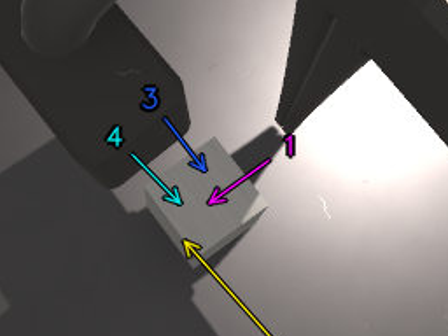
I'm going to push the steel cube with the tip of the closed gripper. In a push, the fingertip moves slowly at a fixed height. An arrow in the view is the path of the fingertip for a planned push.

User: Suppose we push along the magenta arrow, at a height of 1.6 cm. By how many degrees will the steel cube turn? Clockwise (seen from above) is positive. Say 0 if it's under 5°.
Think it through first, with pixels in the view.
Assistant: The push goes from (268, 160) to (209, 202).
In the view, it goes mostly left.
The center of mass is at (203, 205).
The push's line passes through the center of mass.
Pushing left, through the center of mass, slides it with almost no turn.
Answer: 0
